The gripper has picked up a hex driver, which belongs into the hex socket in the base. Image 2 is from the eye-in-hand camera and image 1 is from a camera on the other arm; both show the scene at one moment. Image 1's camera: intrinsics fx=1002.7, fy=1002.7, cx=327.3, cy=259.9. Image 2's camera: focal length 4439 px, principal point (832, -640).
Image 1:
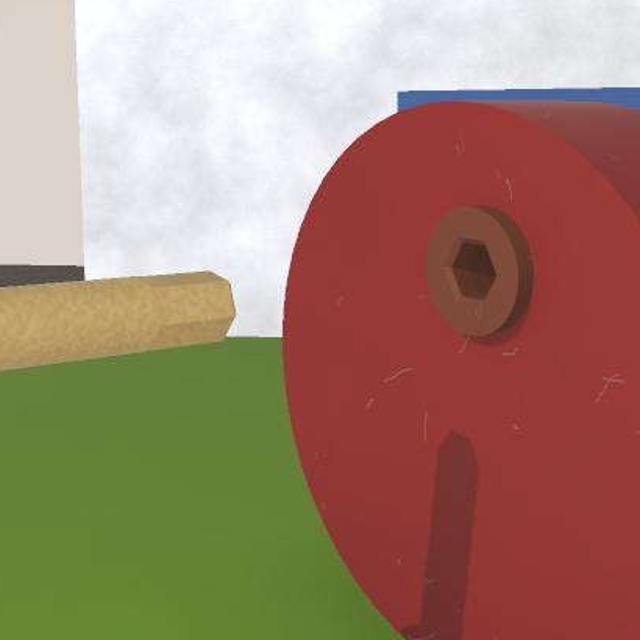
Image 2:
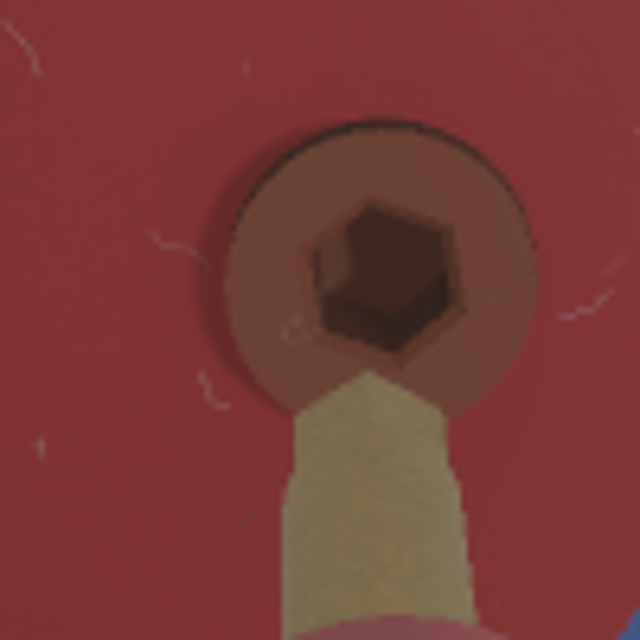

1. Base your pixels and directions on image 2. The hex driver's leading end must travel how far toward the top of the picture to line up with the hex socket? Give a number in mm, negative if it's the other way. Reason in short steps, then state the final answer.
Leading end at (368, 452), hex socket at (381, 283)
Gap along the axis ≈ 38.5 mm
Pushed straight in, it lands at (374, 262)
Its miss has a component of 20.8 px toward the top of the picture
Scale that way ≈ 17.38 px/mm
Offset = 20.8 / 17.38 = 1.2 mm
=> -1.2

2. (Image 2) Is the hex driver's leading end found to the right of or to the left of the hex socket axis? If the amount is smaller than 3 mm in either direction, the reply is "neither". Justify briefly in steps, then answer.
Leading end at (368, 452), hex socket at (381, 283)
Gap along the axis ≈ 38.5 mm
Pushed straight in, it lands at (374, 262)
Its miss has a component of 7.2 px to the left
Scale that way ≈ 17.61 px/mm
Offset = 7.2 / 17.61 = 0.4 mm
=> neither

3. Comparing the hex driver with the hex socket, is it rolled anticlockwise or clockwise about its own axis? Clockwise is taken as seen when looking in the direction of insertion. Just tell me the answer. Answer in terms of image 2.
Clockwise

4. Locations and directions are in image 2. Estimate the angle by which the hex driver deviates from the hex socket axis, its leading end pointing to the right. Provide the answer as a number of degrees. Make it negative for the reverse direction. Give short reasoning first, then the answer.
Leading end at (368, 452)
20 mm back along its center line: (375, 577)
If it were straight, that would be at (365, 579)
The difference has a component of 10.9 px to the right
At about 22.88 px/mm, that's 10.9 / 22.88 = 0.5 mm
Its back end leans asin(0.5 / 20) = 1° that way, so its leading end points to the left
=> -1
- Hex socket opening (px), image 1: (469, 271)
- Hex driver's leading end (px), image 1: (220, 305)
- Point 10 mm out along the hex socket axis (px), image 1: (414, 279)
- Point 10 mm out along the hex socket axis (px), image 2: (380, 327)
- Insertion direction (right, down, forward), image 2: [-0.10, -0.04, 0.99]
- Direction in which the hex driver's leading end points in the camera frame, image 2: [-0.12, -0.03, 0.99]
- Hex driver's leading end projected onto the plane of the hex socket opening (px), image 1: (463, 272)
